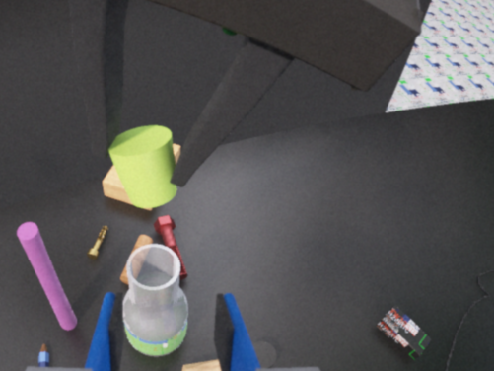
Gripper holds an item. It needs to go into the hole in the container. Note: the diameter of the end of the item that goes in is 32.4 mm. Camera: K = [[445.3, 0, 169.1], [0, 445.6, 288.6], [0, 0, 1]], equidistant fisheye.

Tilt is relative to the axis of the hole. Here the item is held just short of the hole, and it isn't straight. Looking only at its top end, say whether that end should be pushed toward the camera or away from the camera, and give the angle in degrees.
Toward the camera, 17°

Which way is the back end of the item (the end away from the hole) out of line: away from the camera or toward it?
Away from the camera

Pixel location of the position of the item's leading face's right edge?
(176, 189)

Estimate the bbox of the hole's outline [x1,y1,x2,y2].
[129, 246, 176, 287]

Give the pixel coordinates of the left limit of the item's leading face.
(130, 198)

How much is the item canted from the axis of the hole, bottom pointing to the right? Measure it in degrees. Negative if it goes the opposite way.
11

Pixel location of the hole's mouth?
(153, 266)

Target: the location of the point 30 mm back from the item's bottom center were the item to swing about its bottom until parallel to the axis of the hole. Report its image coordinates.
(152, 156)

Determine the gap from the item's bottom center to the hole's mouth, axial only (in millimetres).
72.0 mm

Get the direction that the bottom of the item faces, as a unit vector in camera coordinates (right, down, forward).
[0.19, 0.69, 0.70]

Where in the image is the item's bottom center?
(153, 193)

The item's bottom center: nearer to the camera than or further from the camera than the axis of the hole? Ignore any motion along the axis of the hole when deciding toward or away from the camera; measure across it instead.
further

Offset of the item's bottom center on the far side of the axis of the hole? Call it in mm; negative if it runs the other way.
5.2

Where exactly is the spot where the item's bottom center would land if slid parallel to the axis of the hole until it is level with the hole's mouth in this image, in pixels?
(155, 260)
